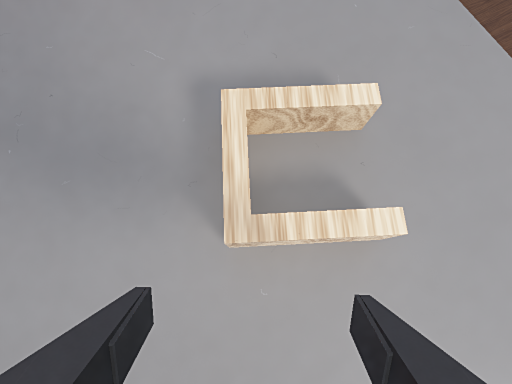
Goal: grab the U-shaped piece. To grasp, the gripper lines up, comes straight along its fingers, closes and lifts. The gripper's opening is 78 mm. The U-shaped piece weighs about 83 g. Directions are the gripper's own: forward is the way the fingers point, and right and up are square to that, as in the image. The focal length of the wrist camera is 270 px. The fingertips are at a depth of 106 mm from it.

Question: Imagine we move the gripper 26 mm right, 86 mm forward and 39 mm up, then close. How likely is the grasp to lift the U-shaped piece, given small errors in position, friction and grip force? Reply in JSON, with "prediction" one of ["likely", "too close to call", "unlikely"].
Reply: {"prediction": "unlikely"}
